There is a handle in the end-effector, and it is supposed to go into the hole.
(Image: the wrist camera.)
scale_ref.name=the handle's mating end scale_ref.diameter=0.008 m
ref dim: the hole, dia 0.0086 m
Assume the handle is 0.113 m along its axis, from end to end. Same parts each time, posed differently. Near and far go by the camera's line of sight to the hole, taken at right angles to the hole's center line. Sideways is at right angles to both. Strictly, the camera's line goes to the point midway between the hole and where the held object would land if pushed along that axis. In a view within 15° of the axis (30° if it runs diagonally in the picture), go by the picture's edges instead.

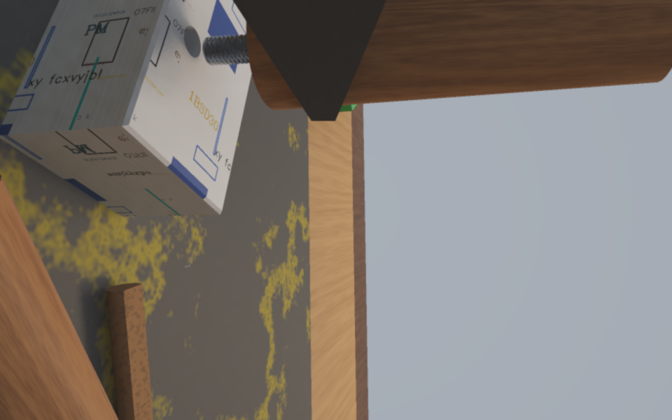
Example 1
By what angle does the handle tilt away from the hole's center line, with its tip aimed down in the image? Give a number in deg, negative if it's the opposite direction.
-3
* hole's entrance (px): [192, 41]

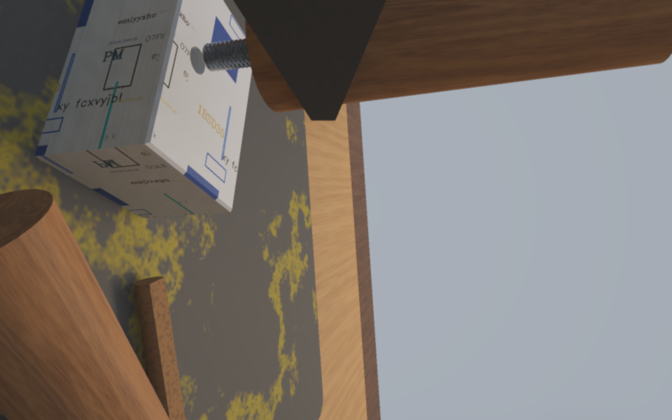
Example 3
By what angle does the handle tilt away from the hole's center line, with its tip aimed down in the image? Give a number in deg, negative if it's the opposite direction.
-2
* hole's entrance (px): [197, 60]

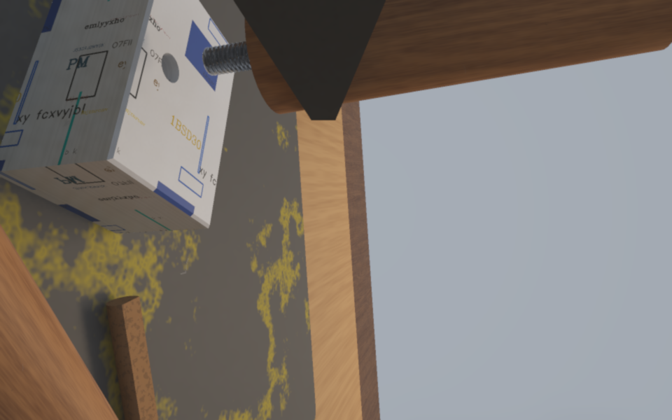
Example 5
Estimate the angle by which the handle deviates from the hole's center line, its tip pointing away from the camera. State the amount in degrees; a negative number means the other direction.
0
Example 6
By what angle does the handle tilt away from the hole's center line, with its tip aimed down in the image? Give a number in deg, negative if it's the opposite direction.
0
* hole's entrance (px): [170, 68]

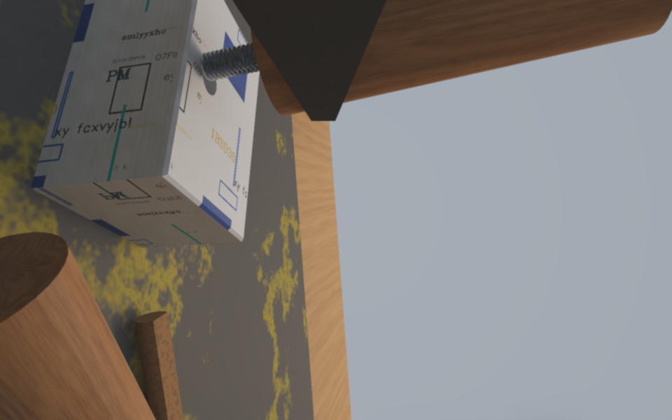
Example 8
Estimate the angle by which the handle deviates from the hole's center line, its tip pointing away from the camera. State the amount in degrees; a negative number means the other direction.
-2
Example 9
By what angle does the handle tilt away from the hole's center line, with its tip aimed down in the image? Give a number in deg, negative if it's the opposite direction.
3
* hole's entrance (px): [209, 80]

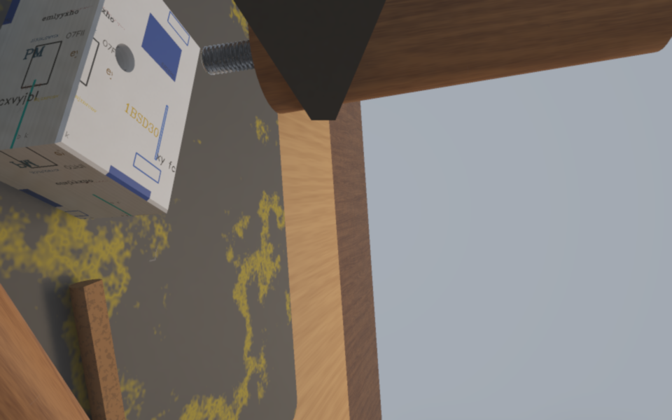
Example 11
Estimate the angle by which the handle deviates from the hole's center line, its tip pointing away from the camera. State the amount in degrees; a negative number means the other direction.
-3
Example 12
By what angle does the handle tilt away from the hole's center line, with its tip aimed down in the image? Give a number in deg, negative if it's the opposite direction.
-1
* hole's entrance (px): [125, 58]

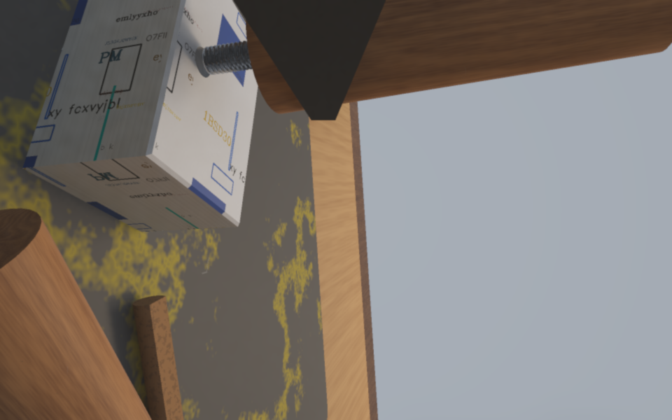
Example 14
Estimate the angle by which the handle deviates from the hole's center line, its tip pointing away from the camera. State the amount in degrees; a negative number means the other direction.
0
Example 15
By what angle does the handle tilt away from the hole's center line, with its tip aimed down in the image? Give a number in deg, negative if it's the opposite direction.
0
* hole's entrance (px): [203, 62]

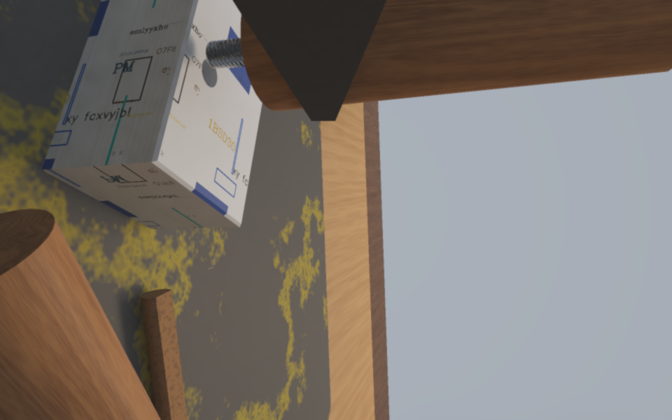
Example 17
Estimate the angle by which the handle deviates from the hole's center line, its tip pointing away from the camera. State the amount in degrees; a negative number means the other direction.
4
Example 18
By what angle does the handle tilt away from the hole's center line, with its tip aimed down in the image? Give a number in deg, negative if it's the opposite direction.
-2
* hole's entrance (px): [209, 73]

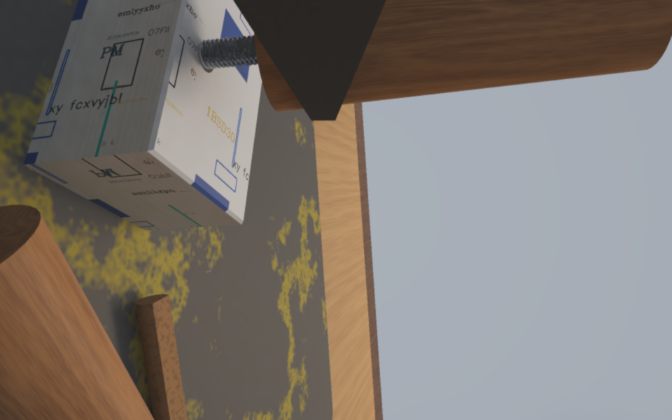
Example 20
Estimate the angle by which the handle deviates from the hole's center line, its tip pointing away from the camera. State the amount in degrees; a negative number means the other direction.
-6
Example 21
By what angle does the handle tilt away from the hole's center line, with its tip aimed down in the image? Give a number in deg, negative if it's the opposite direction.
-4
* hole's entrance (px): [206, 57]
